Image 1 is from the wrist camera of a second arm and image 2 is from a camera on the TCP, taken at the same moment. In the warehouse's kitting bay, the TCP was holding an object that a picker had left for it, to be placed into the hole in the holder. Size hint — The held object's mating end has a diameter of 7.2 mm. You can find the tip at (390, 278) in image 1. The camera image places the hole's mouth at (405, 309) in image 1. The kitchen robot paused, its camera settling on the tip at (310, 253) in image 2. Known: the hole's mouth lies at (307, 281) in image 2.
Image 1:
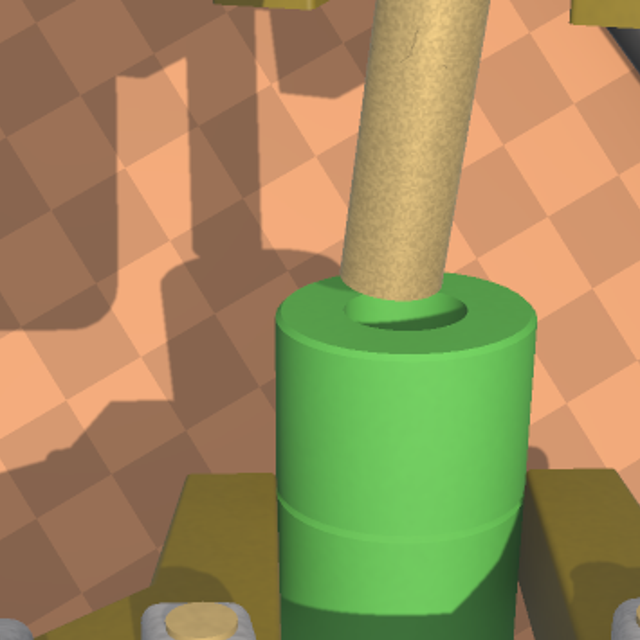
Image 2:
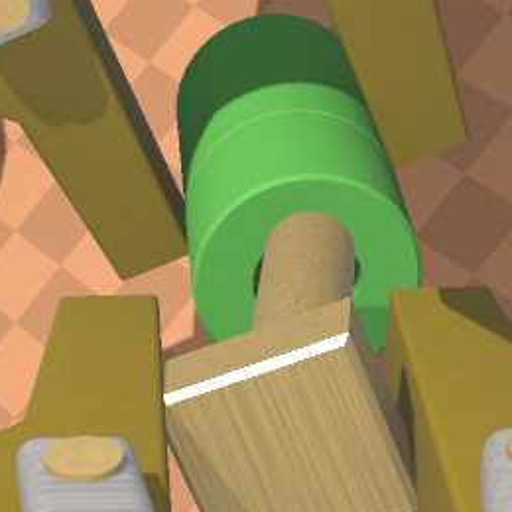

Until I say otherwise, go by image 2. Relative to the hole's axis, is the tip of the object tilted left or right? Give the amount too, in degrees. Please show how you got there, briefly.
Tip at (310, 253)
30 mm back along its center line: (290, 422)
If it were straight, that would be at (351, 448)
The difference has a component of 55.0 px left
At about 15.12 px/mm, that's 55.0 / 15.12 = 3.6 mm
Its tail end leans asin(3.6 / 30) = 7° that way, so its tip points right
Final answer: 7° right

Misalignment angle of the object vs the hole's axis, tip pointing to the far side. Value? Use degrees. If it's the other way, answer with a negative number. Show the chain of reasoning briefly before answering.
Tip at (310, 253)
30 mm back along its center line: (290, 422)
If it were straight, that would be at (351, 448)
The difference has a component of 34.7 px to the near side
At about 12.73 px/mm, that's 34.7 / 12.73 = 2.7 mm
Its tail end leans asin(2.7 / 30) = 5° that way, so its tip points to the far side
Final answer: +5

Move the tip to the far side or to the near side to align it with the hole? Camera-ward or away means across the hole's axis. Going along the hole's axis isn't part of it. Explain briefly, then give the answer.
Image 2: tip at (310, 253), hole at (307, 281)
Image 1: tip at (390, 278), hole at (405, 309)
Let g be the gap along the axis, d the offset away from image 2's camera, and s the offset to the right in image 2
s ≈ 0.7 mm
In image 2 it looks -2.1 mm out along the axis: 0.46 g + 0.89 d = -2.1
In image 1 it looks 2.2 mm out along the axis: 0.94 g + 0.33 d + 0.03 s = 2.2
Solving: g = 3.8 mm, d = -4.3 mm
Final answer: Far side
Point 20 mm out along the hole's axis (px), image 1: (415, 25)
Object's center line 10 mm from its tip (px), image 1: (411, 140)
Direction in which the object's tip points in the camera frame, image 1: [-0.07, 0.80, 0.60]
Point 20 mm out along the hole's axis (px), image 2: (331, 402)
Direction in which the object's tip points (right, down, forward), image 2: [0.17, -0.48, 0.86]
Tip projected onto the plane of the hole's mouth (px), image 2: (305, 233)
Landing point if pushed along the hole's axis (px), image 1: (389, 329)
